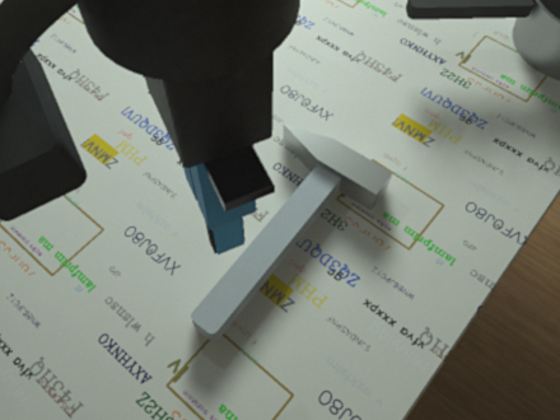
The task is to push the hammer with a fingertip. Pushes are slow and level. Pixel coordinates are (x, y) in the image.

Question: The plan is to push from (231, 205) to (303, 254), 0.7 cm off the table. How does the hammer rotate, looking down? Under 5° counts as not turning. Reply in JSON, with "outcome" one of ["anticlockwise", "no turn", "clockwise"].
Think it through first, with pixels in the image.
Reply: In the image, it goes mostly right.
The center of mass is at (334, 174). Projected to the push's height, it's at (333, 178).
The push's line passes below the center of mass.
Pushing right, below the center of mass, turns it counterclockwise.
Answer: {"outcome": "anticlockwise"}
